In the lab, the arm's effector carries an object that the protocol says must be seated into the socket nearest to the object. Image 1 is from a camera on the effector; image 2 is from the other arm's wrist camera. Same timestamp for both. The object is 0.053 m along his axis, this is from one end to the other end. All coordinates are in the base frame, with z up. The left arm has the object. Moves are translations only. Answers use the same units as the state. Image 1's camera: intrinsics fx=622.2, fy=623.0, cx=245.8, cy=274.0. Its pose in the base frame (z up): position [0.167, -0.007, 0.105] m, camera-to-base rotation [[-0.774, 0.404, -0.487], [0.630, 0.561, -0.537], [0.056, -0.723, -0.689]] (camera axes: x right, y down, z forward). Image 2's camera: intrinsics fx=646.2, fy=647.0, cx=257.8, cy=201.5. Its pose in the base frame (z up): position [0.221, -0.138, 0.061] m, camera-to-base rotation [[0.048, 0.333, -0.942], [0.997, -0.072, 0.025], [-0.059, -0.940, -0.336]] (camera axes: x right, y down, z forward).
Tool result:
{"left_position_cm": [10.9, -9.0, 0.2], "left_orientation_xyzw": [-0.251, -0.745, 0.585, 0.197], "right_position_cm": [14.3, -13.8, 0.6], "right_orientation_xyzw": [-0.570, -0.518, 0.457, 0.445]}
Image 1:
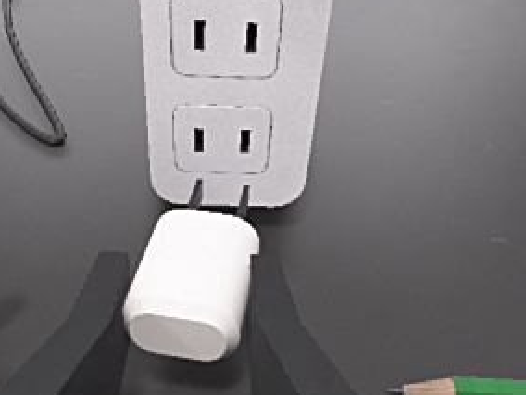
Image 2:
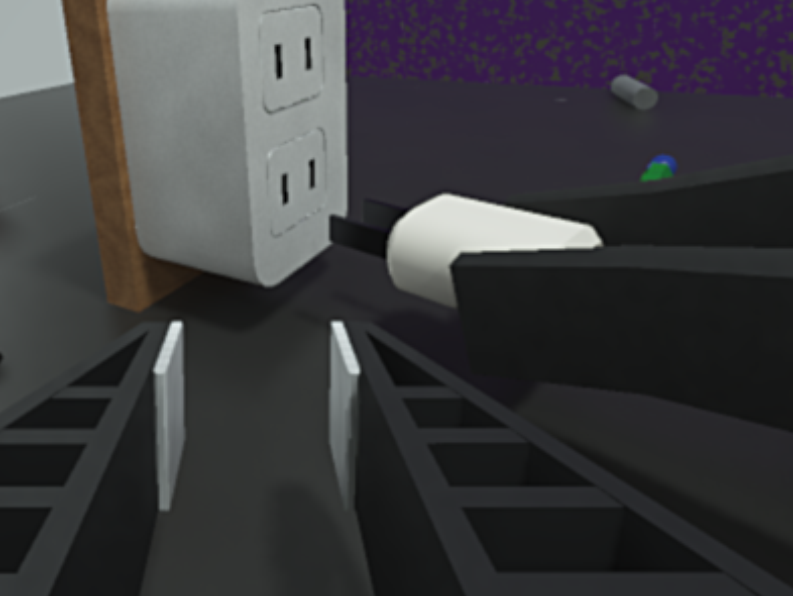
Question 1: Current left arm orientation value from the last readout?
[-0.251, -0.745, 0.585, 0.197]

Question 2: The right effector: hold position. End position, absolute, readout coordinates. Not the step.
[14.3, -13.8, 0.6]

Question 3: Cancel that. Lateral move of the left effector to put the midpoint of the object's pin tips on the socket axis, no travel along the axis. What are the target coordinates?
[10.9, -9.0, 1.0]
